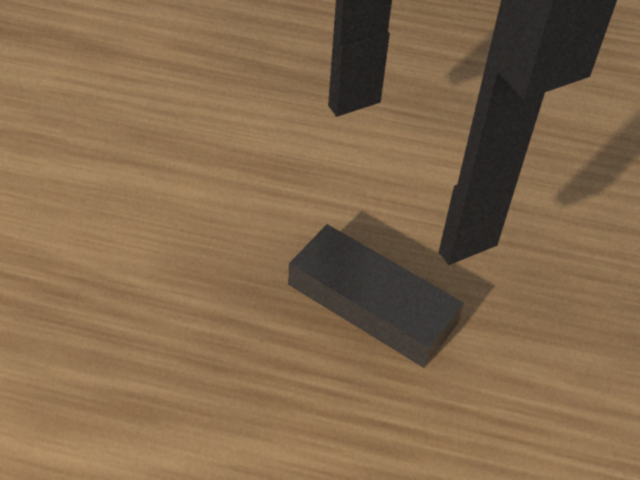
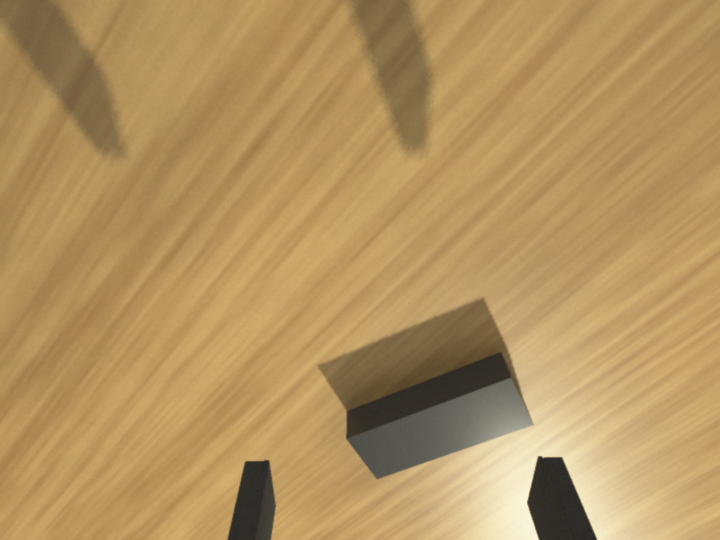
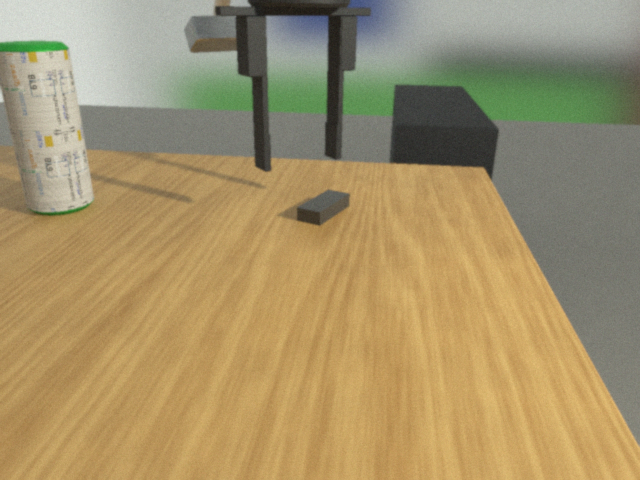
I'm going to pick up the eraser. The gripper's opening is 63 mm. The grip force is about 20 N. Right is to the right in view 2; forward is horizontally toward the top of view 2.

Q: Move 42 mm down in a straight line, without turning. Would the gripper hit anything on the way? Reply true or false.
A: true
